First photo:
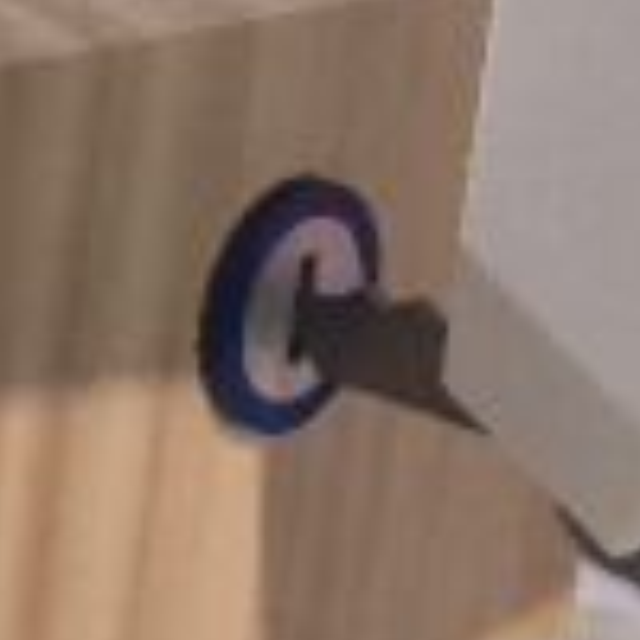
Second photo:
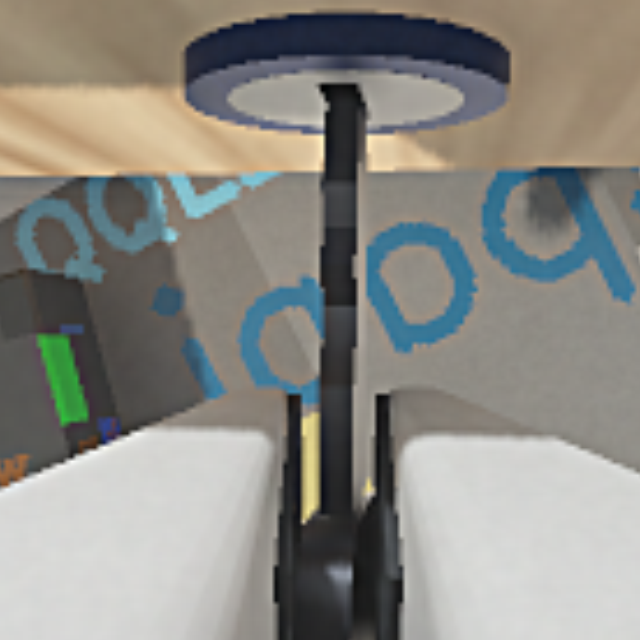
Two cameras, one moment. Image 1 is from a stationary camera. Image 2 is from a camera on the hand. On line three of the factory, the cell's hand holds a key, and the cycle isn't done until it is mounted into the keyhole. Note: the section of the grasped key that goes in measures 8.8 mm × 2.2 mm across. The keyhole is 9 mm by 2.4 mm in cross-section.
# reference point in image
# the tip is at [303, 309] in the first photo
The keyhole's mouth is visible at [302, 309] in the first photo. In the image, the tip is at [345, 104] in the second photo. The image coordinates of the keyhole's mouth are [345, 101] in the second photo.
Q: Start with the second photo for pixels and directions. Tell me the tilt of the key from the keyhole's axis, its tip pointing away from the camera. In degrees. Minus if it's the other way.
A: 0
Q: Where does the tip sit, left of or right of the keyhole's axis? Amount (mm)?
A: 0 mm
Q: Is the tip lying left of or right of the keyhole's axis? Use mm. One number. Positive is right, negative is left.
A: 0
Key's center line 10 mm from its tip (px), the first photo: [407, 345]
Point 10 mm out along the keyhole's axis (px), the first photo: [406, 345]
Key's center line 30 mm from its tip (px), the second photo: [342, 573]
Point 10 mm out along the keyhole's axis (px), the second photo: [345, 262]
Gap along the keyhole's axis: 0 mm
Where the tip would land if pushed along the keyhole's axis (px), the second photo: [345, 101]
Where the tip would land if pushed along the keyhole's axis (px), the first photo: [302, 308]
